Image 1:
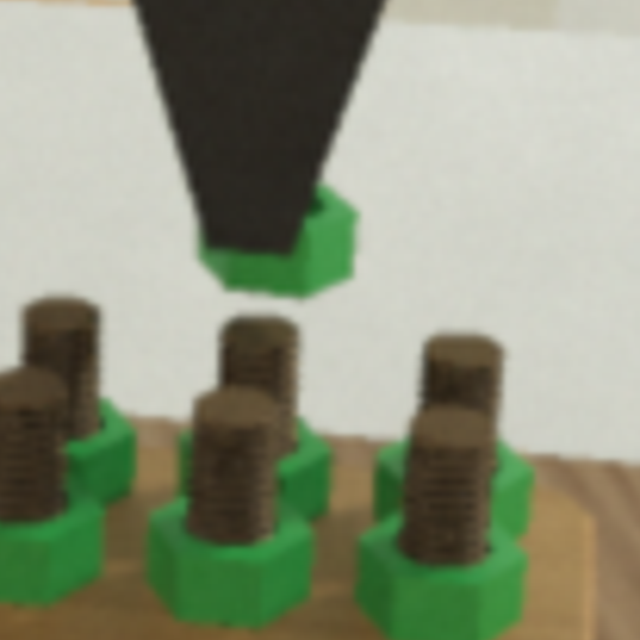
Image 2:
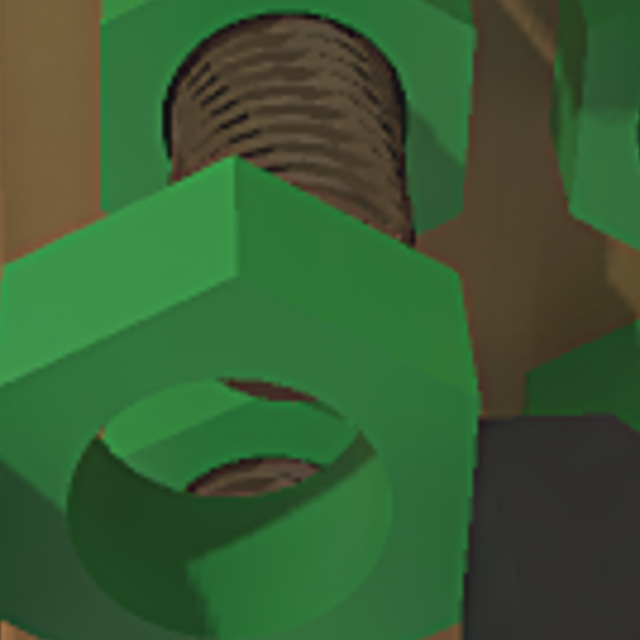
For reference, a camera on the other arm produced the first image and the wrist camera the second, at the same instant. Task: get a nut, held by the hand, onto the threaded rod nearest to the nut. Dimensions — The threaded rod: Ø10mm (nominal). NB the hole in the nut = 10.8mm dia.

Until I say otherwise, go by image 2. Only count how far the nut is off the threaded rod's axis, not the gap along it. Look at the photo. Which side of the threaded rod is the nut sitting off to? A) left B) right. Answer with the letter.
A
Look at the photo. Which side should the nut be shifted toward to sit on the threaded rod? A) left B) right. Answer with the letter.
B
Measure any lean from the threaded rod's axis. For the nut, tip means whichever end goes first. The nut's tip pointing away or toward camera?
away
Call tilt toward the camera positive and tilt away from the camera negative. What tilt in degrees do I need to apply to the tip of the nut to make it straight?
+2°
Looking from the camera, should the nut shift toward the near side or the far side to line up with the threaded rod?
Far side
